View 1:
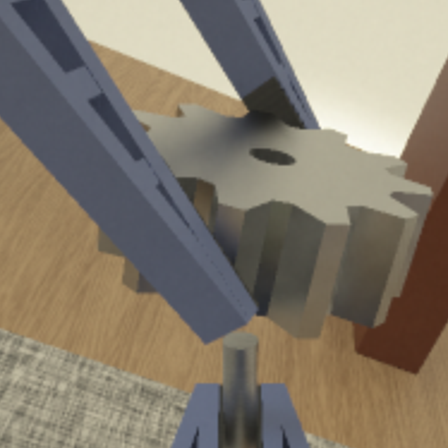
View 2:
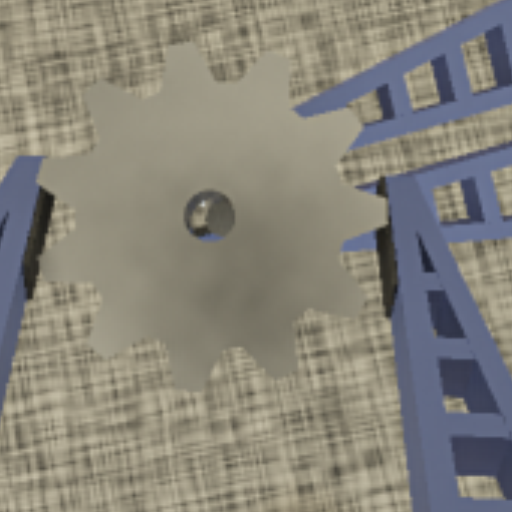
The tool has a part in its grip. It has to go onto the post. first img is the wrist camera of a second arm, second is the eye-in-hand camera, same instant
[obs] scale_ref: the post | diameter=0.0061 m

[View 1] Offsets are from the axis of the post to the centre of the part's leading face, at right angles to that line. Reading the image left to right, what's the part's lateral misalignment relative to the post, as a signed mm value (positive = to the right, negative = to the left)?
+2 mm

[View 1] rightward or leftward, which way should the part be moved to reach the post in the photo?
leftward
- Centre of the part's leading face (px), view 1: [250, 260]
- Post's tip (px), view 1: [240, 340]
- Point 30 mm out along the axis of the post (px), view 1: [240, 162]
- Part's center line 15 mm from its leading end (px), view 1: [269, 169]
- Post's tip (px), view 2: [223, 218]
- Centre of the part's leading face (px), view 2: [214, 221]
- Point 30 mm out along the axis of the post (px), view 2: [227, 245]
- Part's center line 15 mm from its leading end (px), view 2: [210, 216]
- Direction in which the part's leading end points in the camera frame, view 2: [0.02, 0.04, 1.00]
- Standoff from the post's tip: 14 mm
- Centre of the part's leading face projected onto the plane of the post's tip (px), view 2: [213, 211]
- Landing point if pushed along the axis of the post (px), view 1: [250, 336]

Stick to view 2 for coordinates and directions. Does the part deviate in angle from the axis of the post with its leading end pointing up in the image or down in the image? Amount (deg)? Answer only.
Down, 10 degrees

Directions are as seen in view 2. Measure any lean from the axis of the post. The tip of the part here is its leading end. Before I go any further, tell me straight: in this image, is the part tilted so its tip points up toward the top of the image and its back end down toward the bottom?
No
